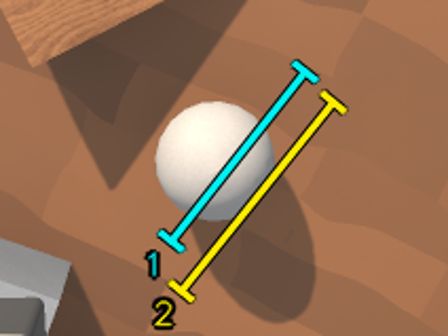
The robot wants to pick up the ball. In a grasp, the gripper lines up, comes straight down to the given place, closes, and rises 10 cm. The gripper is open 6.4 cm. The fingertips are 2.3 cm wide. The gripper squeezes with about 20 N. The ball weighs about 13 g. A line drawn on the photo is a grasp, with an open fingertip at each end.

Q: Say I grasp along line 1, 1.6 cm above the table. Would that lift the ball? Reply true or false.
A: true
